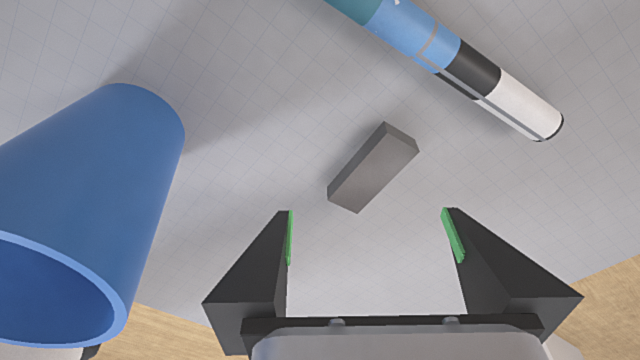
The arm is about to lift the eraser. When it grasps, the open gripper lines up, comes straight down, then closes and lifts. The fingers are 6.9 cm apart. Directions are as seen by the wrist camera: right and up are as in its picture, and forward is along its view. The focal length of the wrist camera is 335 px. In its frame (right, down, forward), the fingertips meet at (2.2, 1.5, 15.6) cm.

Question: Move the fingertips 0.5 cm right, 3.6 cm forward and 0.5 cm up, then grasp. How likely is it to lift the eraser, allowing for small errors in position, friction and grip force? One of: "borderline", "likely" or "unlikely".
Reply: borderline
